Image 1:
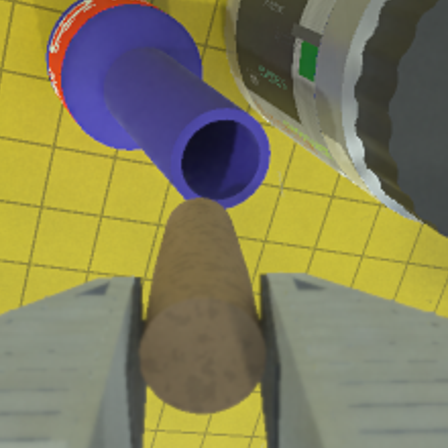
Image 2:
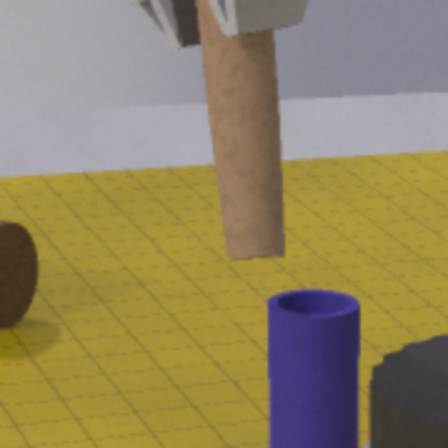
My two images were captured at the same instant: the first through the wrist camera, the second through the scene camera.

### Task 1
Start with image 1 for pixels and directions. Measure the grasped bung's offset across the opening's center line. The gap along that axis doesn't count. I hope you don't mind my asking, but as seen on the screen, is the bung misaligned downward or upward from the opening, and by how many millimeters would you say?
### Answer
Downward, 7.7 mm
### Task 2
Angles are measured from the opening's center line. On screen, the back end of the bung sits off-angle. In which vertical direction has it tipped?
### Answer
Up
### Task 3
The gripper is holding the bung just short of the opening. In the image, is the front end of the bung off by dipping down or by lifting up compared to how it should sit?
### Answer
down
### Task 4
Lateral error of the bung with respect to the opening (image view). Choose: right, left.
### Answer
Left
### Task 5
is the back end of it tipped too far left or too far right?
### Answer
left
